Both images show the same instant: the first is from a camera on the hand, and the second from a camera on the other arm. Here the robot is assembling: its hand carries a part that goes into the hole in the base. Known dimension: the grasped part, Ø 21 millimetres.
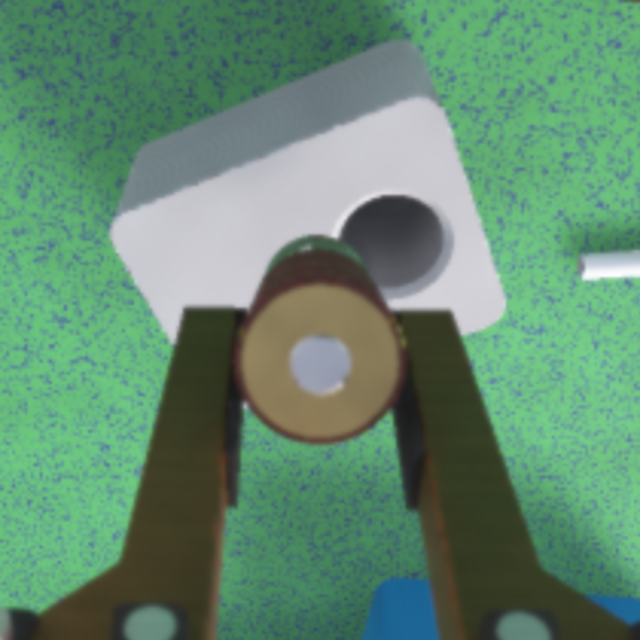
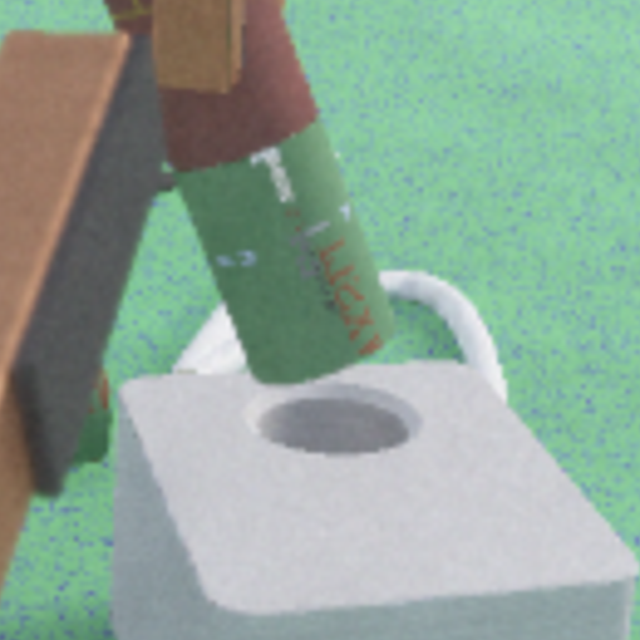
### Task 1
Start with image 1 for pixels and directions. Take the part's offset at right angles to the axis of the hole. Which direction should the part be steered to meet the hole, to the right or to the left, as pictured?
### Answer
It should be steered to the right.
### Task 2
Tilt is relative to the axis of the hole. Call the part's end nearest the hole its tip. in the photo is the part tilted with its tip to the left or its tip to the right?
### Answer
left
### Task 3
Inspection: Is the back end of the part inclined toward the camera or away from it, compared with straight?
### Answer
The back end is inclined 23.4° toward the camera.
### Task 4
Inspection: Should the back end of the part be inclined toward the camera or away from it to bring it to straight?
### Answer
The back end should be inclined 23.4° away from the camera.
